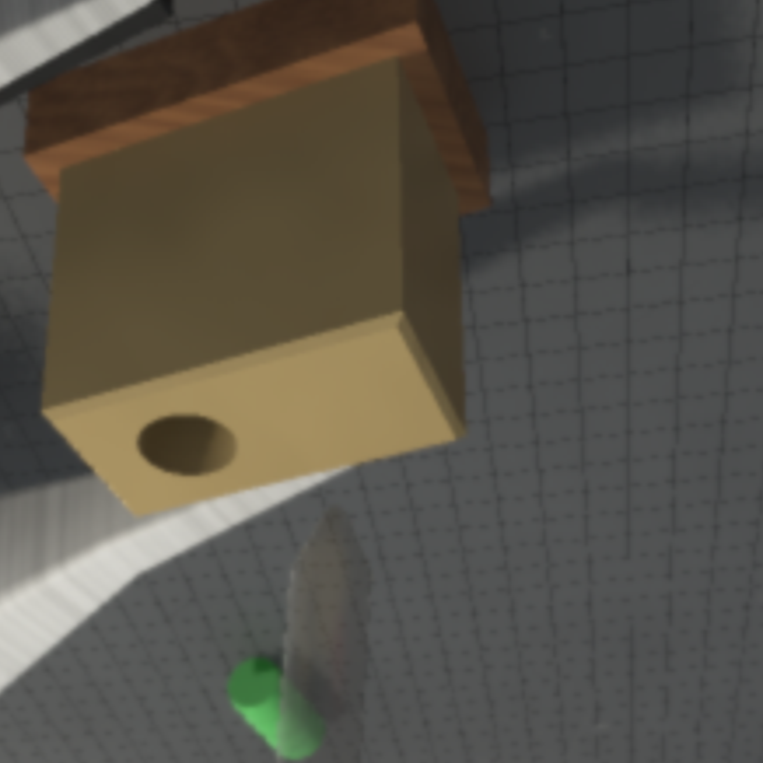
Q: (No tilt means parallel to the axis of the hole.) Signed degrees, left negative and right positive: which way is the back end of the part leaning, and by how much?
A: -3°
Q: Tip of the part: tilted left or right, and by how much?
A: Right by 3°
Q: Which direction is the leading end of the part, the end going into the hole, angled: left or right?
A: right
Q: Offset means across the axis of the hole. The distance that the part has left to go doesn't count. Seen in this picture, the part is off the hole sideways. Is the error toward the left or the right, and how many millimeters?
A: Toward the right, 19.7 mm
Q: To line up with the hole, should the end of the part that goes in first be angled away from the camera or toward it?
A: away
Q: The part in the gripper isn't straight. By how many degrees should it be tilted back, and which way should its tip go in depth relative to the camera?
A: 3°, tip away from the camera
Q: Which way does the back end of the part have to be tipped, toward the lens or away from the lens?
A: Toward the lens
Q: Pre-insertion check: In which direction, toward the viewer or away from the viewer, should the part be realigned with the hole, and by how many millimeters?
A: Toward the viewer, 13.5 mm
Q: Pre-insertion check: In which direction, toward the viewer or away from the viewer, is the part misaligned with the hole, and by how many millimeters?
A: Away from the viewer, 13.5 mm
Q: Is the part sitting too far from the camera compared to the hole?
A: Yes
